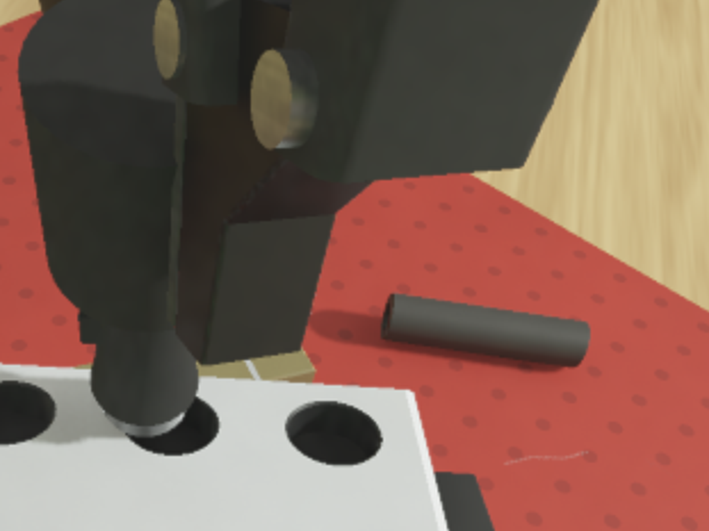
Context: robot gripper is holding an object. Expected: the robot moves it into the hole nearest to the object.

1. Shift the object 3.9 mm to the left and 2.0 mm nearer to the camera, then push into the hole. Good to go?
Not yet. That move goes the wrong way. Swing the object's tail end 20° further from the camera, pivoting on its tip. Move the object 3.9 mm to the right and 2.0 mm nearer to the camera. Then slide it straight in.
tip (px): (144, 400)
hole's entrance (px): (170, 421)
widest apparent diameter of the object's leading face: 82 px
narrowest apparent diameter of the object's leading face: 71 px
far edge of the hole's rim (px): (171, 392)
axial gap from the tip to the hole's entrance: 2.2 mm
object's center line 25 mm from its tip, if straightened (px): (147, 240)
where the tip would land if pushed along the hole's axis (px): (144, 411)
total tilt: 20°
